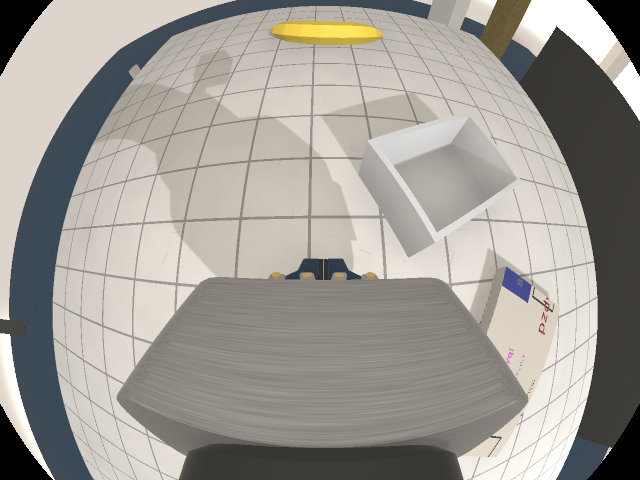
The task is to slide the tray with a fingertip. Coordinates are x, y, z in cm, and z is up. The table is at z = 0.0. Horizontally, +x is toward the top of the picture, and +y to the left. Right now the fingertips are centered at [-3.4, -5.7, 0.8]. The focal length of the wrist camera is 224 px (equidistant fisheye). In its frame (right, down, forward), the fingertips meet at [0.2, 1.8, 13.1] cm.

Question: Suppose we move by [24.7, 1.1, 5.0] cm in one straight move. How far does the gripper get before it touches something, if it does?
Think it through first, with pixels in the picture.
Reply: Path of the gripper's tip: [323, 270] to [310, 16]
Height above the table: 0.8 cm to 5.7 cm
Nothing is in the way.
Answer: All the way
